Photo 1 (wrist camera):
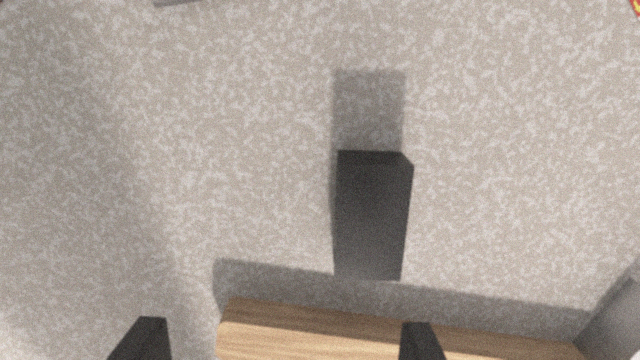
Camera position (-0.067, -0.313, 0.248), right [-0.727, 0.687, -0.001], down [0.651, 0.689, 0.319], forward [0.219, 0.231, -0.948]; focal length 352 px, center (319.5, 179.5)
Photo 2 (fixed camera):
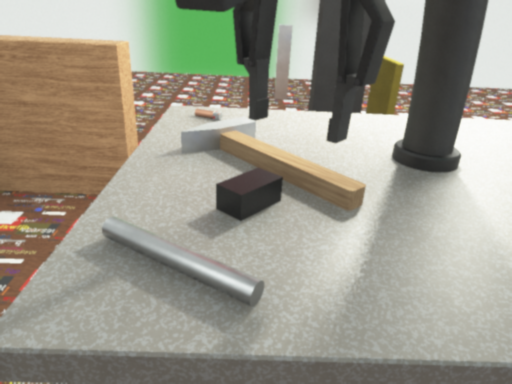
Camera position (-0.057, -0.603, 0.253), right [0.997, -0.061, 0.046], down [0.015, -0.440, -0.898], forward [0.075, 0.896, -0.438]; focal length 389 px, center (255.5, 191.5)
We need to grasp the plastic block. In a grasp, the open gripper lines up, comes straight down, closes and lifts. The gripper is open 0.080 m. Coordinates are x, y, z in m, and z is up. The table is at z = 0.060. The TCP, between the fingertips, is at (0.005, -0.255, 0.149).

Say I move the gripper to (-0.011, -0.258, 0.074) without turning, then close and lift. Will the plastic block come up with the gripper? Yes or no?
No
